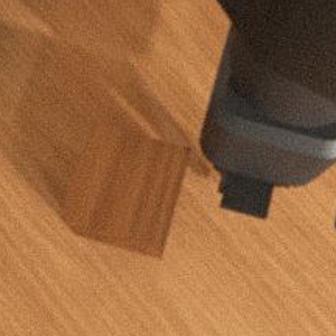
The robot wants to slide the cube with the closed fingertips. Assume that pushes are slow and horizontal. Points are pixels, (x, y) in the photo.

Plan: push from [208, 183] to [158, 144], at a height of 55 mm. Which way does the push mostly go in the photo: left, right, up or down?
left

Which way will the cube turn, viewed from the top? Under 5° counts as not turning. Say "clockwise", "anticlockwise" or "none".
anticlockwise
